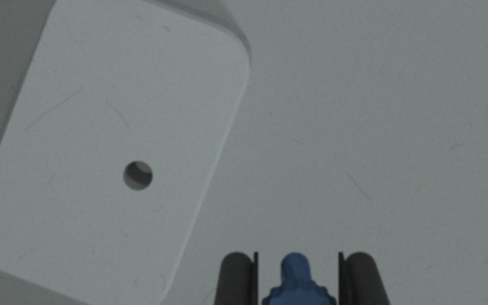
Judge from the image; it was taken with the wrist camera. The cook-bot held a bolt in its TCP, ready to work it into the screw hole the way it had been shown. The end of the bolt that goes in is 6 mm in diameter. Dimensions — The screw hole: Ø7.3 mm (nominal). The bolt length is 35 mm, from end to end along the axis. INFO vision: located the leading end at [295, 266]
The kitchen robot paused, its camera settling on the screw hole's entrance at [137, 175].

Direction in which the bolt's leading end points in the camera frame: [0.00, 0.00, 1.00]

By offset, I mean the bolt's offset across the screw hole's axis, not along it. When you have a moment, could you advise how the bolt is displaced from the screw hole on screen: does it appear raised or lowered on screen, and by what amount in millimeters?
Lowered, 9.6 mm
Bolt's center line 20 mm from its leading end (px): [297, 300]
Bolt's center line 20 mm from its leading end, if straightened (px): [297, 300]
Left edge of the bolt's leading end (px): [280, 266]
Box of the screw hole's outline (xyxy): [123, 160, 152, 190]
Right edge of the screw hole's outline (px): [152, 175]

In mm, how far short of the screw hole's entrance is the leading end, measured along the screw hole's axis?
Unclear from nearly end-on: roughly 37 to 62 mm. A look from the side would help.
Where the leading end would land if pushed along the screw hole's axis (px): [291, 214]

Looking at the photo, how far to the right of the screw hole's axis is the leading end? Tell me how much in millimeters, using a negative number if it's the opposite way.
+37.4
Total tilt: 0°
